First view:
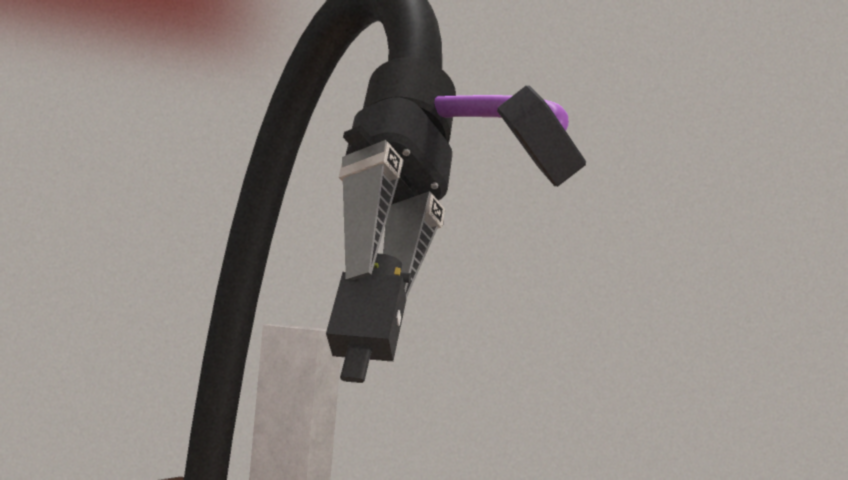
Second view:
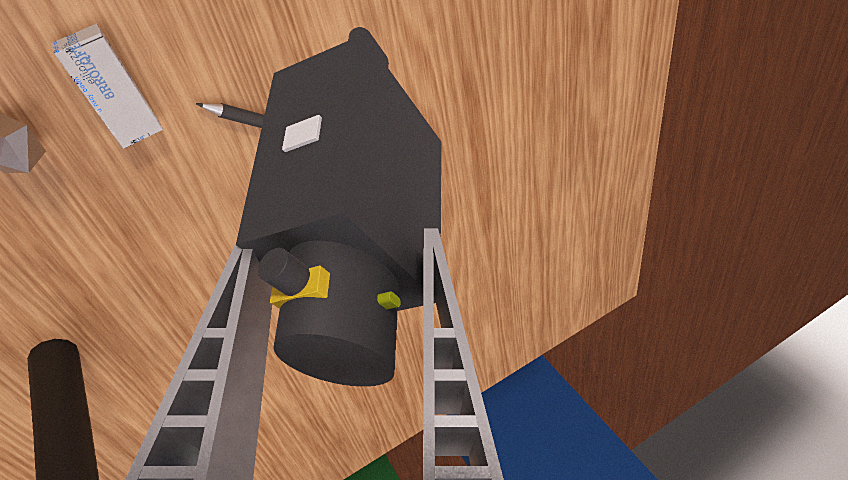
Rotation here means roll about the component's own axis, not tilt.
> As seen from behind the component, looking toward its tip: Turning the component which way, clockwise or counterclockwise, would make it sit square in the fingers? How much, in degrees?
Clockwise, 27°
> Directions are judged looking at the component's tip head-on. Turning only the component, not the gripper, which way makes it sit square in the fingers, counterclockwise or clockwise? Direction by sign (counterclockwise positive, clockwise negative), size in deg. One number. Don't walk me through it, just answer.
27
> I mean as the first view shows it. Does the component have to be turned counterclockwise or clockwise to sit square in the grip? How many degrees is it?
Counterclockwise, 27°
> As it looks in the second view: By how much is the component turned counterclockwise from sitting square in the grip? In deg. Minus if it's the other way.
27
